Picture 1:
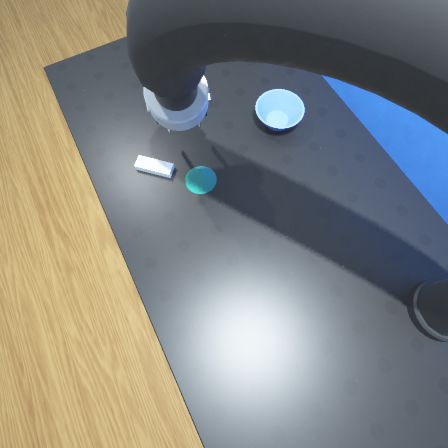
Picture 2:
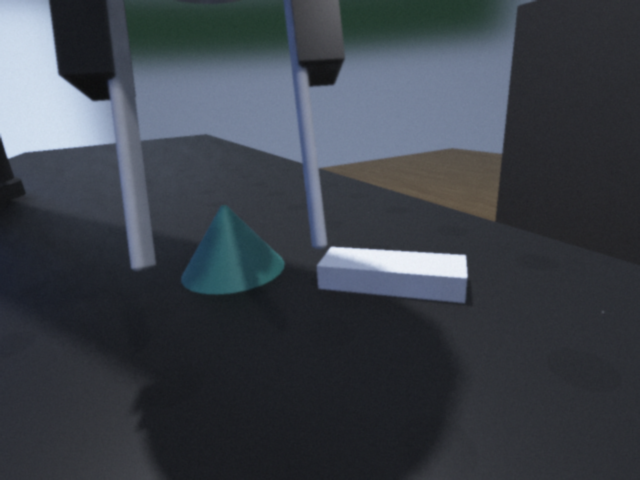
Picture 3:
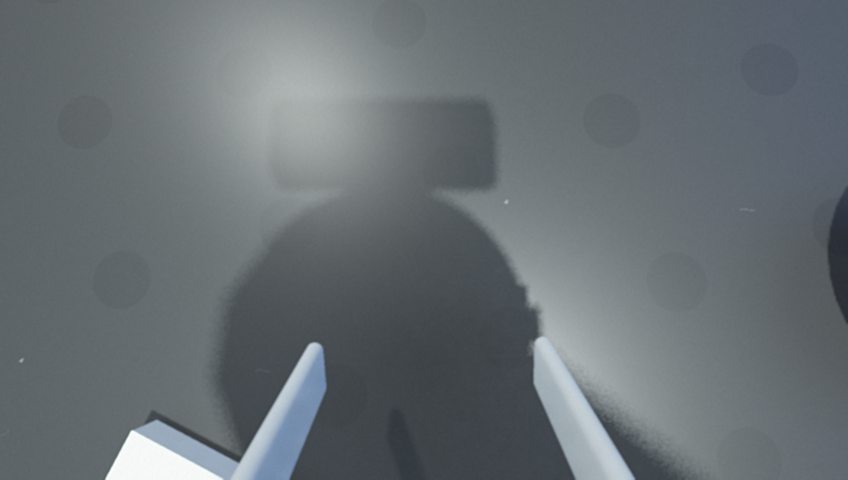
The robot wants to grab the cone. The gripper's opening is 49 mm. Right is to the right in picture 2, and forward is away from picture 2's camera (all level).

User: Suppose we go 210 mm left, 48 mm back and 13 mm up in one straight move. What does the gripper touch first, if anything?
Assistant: Nothing
